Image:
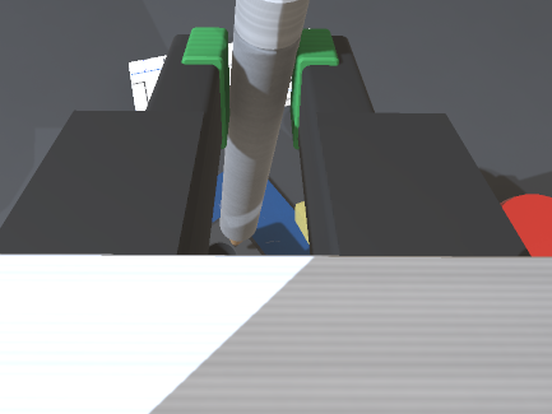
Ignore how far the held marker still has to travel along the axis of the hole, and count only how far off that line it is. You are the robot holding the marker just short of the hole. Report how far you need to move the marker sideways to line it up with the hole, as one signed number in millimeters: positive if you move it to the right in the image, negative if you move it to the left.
-7.2 mm
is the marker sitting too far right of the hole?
yes
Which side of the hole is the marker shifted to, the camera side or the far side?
The far side, 2.2 mm.
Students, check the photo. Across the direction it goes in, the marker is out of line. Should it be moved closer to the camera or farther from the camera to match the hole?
Closer
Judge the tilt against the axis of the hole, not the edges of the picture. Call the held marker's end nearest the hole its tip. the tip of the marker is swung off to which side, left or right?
left
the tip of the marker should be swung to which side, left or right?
right
